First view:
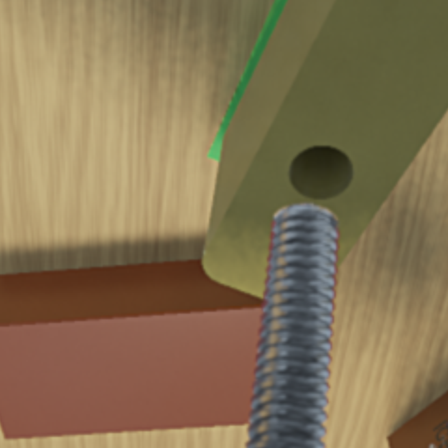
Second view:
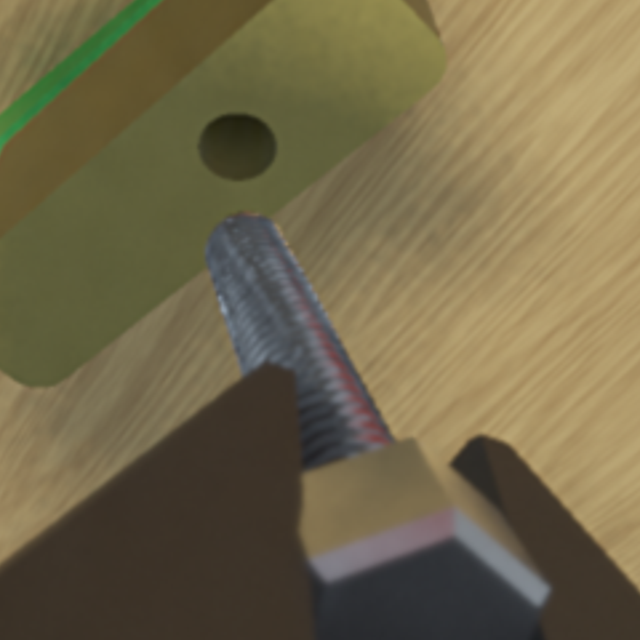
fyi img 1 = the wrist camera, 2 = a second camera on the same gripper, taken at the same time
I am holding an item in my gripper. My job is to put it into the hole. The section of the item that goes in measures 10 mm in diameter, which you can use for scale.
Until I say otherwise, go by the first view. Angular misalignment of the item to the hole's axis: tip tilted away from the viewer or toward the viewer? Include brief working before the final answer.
If it were straight, the item would be seen about 37° from end-on
It's seen about 54° from end-on
Its rear end leans 54 - 37 = 17° away from the viewer, so its tip points toward the viewer
So: toward
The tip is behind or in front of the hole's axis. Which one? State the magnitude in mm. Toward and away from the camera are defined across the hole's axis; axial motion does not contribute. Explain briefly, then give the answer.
The first view: tip at (306, 222), hole at (320, 173)
The second view: tip at (244, 248), hole at (237, 147)
Let g be the gap along the axis, d the offset away from the first view's camera, and s the offset to the right in the first view
s ≈ -2.4 mm
In the first view it looks 6.9 mm out along the axis: 0.54 g + 0.84 d + 0.02 s = 6.9
In the second view it looks 12.1 mm out along the axis: 0.51 g - 0.83 d - 0.23 s = 12.1
Solving: g = 17.6 mm, d = -3.1 mm
So: 3.1 mm in front
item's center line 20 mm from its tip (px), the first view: (294, 345)
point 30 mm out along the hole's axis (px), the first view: (324, 294)
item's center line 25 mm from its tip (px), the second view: (282, 338)
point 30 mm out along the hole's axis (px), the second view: (229, 287)
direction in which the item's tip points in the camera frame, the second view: [-0.20, -0.20, 0.96]
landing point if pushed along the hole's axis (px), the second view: (247, 171)
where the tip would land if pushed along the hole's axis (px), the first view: (305, 157)
